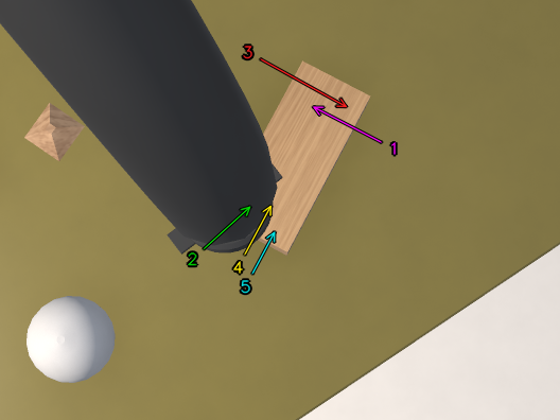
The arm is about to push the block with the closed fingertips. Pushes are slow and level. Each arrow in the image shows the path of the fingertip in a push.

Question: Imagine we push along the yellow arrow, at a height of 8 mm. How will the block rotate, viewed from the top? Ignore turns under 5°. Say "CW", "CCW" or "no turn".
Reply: no turn

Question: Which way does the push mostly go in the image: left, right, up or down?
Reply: up

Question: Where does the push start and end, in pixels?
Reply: From [244, 254] to [270, 206]
